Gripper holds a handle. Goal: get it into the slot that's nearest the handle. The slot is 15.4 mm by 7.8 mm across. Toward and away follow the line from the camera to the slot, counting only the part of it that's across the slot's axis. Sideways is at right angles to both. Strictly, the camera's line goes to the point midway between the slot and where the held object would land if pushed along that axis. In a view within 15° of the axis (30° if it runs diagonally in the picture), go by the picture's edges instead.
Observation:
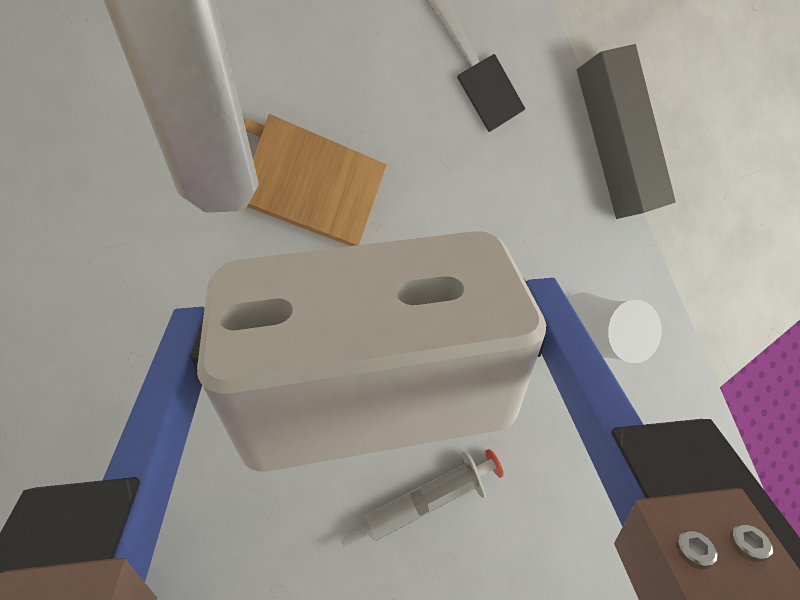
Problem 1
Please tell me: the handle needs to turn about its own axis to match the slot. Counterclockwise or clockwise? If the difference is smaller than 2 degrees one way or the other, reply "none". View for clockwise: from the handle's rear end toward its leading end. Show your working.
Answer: Across its leading end, its midline runs from [200, 206] to [247, 204]
Matched to the slot, that would run from [200, 208] to [247, 203]
So it's rolled about 6° clockwise
=> counterclockwise
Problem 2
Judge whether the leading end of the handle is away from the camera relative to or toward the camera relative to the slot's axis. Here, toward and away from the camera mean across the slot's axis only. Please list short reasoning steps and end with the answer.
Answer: Leading end at [224, 205], slot at [256, 313]
Gap along the axis ≈ 25.5 mm
Pushed straight in, it lands at [254, 302]
Its miss has a component of 11.6 px away from the camera
Scale that way ≈ 3.24 px/mm
Offset = 11.6 / 3.24 = 3.6 mm
=> away
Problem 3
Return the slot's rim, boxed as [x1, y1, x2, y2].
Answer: [219, 298, 292, 330]
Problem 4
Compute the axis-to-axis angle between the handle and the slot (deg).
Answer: 0 degrees
